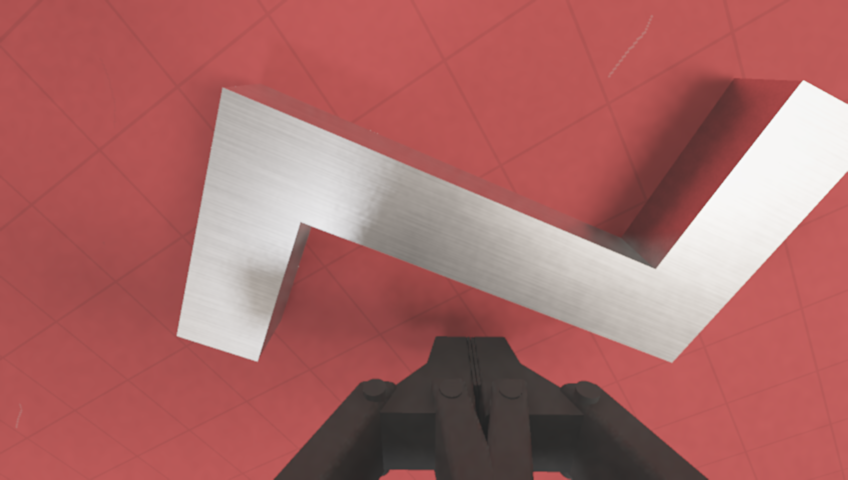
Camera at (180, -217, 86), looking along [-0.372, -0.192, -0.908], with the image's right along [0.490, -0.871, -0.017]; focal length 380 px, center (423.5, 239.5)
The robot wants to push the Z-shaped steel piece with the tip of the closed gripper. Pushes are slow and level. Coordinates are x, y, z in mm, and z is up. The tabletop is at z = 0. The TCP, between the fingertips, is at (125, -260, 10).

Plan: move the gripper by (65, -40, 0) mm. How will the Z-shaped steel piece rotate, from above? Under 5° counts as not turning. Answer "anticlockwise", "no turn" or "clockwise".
anticlockwise

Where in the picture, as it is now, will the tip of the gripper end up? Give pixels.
(790, 232)

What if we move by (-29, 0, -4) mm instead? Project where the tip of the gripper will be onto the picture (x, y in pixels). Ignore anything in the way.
(414, 417)

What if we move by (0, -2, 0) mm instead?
(476, 366)

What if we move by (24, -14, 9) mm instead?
(585, 344)
